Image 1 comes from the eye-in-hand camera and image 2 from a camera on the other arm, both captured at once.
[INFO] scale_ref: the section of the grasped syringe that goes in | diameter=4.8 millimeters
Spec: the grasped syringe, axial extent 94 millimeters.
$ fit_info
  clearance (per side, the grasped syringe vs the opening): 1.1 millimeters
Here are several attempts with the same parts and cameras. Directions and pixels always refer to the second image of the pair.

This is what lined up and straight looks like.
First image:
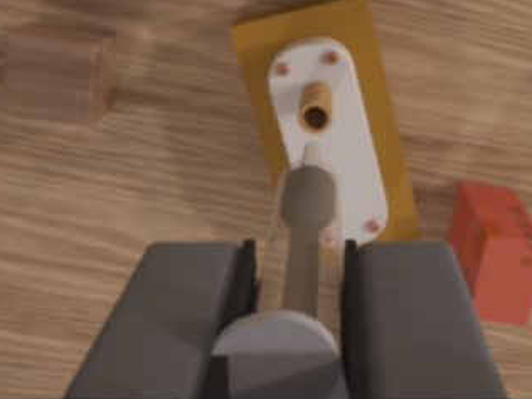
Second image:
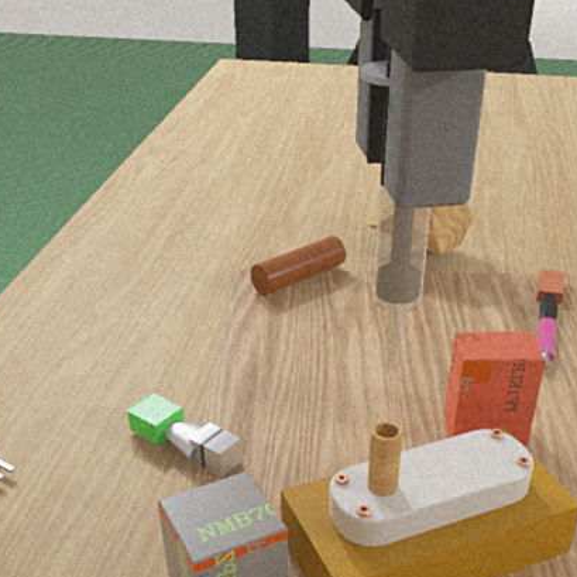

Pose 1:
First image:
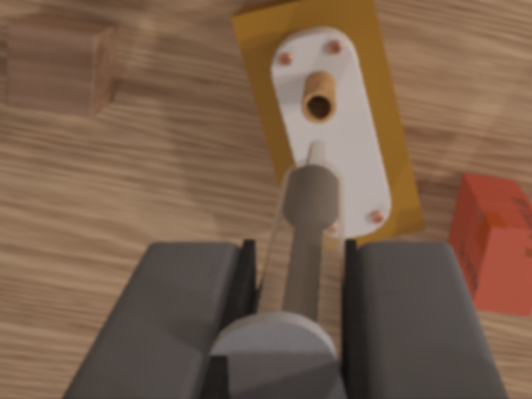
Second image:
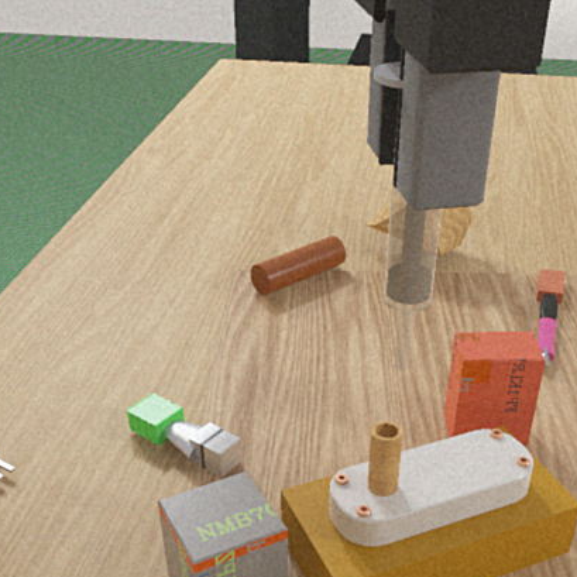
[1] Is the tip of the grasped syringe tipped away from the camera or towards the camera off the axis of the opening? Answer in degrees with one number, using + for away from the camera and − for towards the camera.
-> 1

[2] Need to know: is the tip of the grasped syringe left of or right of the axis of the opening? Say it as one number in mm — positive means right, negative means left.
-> 2.5

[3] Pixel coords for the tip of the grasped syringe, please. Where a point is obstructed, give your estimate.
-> (401, 366)

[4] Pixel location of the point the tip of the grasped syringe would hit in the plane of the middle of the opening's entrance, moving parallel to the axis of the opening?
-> (395, 429)

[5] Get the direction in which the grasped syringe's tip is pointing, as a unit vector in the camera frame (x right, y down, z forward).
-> [-0.01, 0.78, 0.62]

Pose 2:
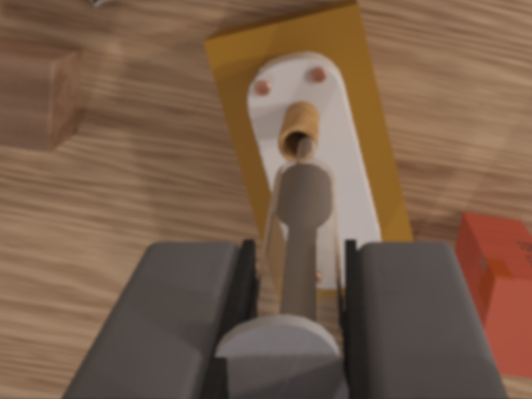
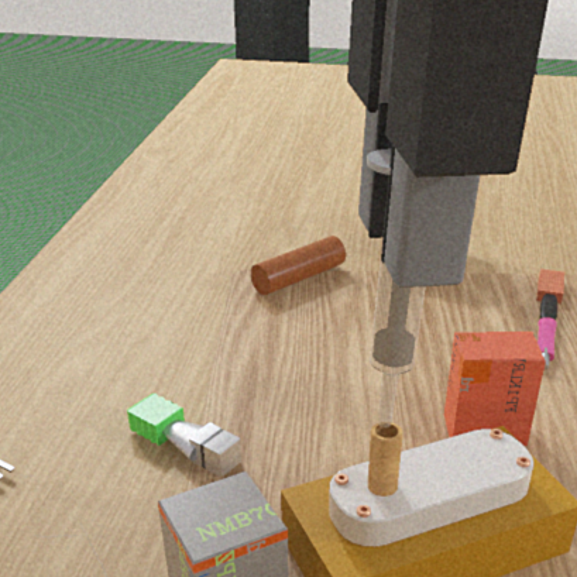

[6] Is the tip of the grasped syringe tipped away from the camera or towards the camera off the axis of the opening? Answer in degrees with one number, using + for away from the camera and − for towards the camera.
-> -2

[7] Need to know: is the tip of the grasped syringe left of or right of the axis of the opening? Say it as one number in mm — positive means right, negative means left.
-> -0.9

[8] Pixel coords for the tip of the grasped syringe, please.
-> (384, 423)

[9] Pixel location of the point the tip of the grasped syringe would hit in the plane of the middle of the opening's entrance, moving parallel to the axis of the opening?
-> (384, 426)

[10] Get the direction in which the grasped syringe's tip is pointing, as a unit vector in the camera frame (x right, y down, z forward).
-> [-0.05, 0.81, 0.59]

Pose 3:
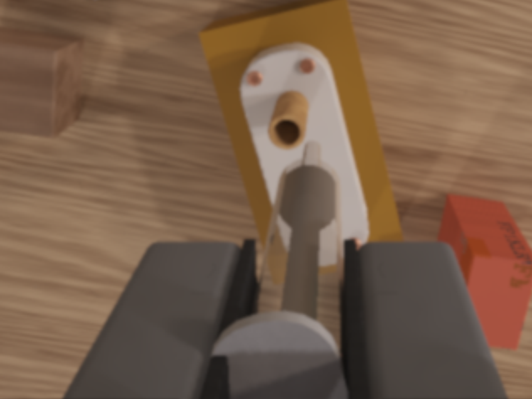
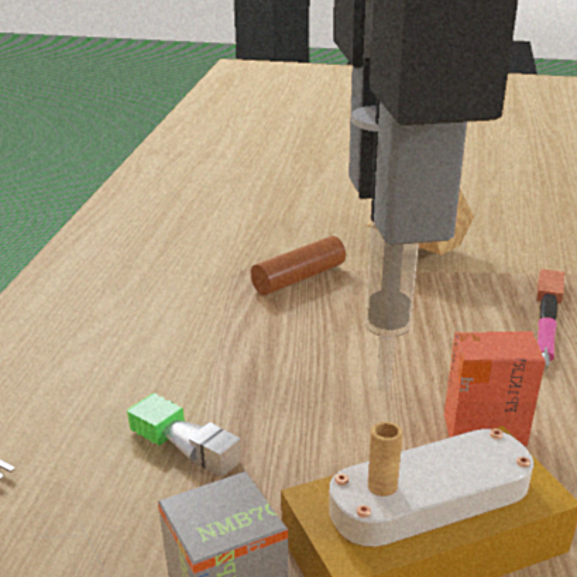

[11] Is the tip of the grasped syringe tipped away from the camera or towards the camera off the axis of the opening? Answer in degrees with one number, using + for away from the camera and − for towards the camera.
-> 0

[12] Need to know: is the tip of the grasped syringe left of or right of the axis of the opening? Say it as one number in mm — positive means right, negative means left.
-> -1.9

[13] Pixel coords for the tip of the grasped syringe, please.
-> (383, 387)

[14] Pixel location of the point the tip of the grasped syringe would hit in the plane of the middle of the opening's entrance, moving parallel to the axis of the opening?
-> (381, 416)

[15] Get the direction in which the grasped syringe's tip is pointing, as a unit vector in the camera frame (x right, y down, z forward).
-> [-0.01, 0.79, 0.61]
